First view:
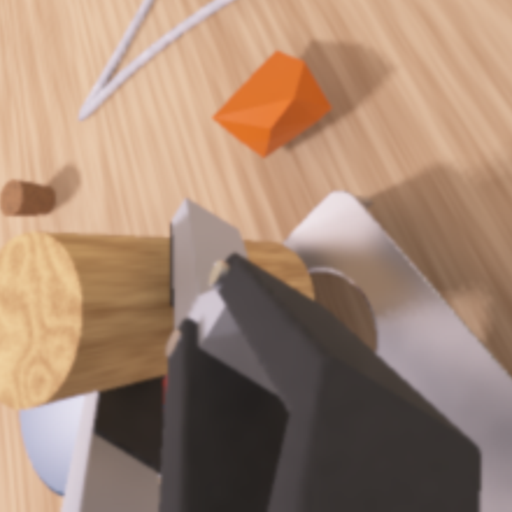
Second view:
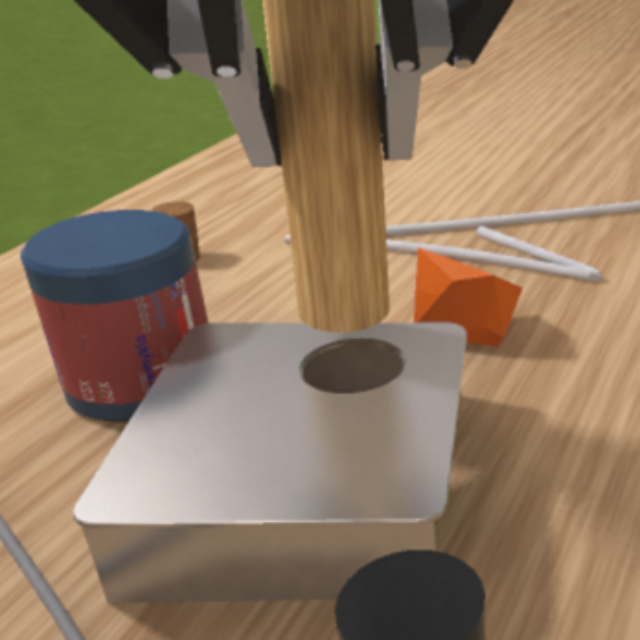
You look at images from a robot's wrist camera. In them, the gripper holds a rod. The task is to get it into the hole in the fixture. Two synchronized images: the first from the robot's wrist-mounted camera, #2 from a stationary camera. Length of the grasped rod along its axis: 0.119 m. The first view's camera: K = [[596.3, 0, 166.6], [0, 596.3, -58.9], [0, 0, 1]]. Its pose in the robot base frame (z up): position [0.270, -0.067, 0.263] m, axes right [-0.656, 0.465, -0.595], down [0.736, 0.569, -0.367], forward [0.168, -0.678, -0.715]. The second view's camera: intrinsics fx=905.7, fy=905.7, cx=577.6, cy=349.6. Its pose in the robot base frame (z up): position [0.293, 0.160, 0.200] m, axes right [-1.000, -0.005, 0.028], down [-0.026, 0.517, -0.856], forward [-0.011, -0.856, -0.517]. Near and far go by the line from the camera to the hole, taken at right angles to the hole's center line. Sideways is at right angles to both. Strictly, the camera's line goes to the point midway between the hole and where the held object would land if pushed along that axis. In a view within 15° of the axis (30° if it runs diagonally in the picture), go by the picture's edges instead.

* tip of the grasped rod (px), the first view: (271, 290)
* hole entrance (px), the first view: (327, 326)
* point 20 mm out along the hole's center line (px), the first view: (302, 332)
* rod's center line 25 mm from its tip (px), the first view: (237, 294)
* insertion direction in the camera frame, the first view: [0.59, 0.37, 0.72]
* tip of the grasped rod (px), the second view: (344, 309)
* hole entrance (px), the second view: (352, 364)
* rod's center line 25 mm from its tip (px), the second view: (339, 245)
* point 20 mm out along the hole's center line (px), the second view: (346, 313)
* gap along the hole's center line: 12 mm
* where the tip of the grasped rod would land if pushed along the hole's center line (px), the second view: (348, 338)
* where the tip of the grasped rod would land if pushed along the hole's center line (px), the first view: (286, 289)
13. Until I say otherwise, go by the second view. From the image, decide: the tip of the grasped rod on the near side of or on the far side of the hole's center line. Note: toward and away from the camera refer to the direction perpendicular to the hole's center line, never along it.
far side
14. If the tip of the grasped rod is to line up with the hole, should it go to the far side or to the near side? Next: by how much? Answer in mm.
18 mm to the near side
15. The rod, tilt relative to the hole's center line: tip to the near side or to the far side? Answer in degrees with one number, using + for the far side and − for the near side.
+1
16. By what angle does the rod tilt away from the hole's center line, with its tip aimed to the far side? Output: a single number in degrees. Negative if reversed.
+1
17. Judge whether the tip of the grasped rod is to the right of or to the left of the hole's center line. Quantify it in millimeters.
1 mm left
